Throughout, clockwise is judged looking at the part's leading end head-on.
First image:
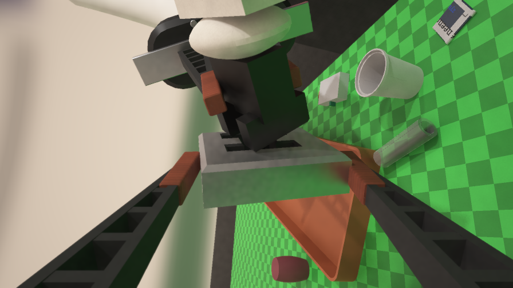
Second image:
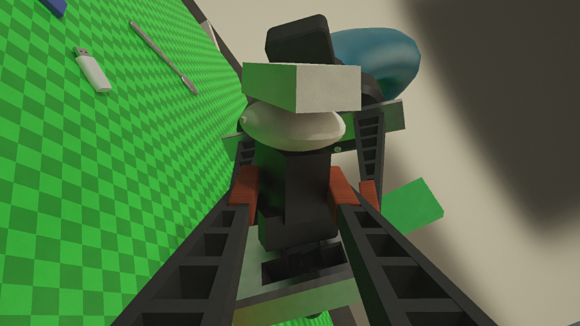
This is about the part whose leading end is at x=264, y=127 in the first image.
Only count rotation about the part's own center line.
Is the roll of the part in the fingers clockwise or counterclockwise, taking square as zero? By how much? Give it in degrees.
21° clockwise
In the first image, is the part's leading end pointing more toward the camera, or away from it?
Away
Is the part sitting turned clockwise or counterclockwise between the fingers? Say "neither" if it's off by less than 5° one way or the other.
Clockwise
